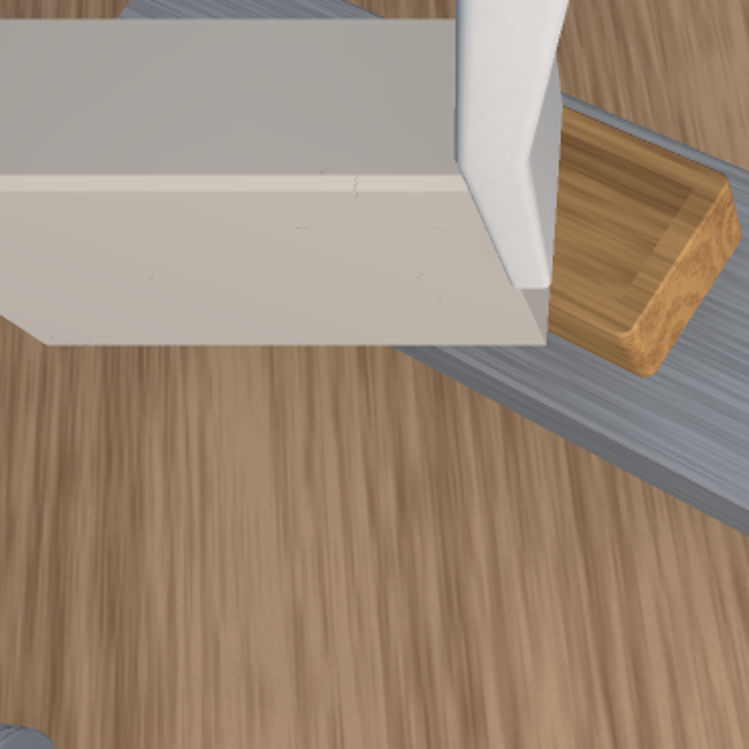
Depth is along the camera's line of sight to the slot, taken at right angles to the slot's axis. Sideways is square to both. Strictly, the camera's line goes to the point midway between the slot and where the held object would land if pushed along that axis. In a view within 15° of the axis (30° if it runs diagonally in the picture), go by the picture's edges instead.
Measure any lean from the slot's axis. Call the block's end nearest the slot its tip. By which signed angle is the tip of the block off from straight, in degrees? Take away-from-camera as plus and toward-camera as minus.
+5°

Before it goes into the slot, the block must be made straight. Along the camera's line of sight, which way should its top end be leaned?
Away from the camera

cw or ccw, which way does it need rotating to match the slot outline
cw

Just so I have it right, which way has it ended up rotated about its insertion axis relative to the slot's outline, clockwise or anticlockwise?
Anticlockwise

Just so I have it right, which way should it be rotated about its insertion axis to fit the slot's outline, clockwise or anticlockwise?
Clockwise

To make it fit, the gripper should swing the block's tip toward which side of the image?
Right

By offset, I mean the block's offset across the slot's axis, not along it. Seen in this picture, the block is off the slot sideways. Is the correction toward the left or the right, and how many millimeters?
Toward the right, 26.7 mm

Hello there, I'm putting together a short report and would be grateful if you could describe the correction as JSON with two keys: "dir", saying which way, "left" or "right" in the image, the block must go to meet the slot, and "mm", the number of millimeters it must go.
{"dir": "right", "mm": 26.7}

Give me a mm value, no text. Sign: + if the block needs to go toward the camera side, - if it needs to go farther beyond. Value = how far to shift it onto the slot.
-11.8
